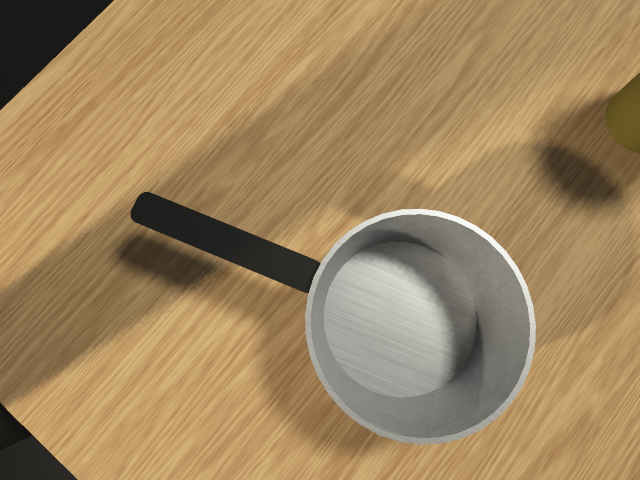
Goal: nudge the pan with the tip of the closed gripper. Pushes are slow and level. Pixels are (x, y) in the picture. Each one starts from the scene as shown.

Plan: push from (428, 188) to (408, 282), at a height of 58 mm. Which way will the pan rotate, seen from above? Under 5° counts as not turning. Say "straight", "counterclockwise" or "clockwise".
straight

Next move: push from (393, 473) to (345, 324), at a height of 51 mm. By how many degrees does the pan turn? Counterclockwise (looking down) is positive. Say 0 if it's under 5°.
-34

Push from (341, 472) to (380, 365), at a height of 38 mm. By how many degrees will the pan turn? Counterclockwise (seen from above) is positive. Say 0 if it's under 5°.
0
